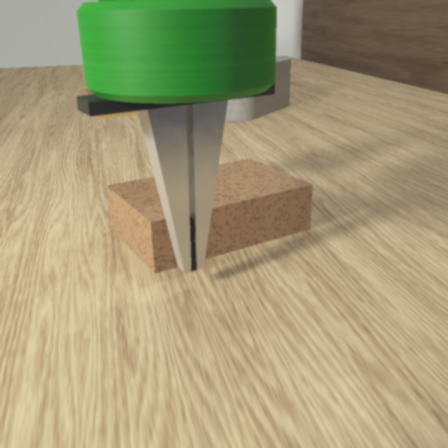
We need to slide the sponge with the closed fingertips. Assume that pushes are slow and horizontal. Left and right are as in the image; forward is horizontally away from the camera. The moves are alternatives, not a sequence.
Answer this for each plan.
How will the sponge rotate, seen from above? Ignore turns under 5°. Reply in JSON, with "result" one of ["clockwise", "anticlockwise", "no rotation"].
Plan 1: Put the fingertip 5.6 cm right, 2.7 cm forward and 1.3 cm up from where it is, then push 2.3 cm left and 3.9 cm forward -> {"result": "anticlockwise"}
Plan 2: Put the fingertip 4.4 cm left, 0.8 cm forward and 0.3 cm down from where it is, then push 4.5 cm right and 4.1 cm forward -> {"result": "anticlockwise"}
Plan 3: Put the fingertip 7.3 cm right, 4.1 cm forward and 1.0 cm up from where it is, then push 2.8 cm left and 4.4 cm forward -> {"result": "anticlockwise"}
